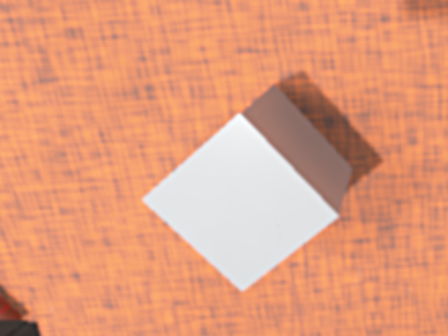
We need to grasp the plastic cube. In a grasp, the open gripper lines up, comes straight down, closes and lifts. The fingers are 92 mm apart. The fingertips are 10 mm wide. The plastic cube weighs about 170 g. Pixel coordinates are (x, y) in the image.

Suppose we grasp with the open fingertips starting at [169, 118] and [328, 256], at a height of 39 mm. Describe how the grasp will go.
It's held firmly, and lifts cleanly.
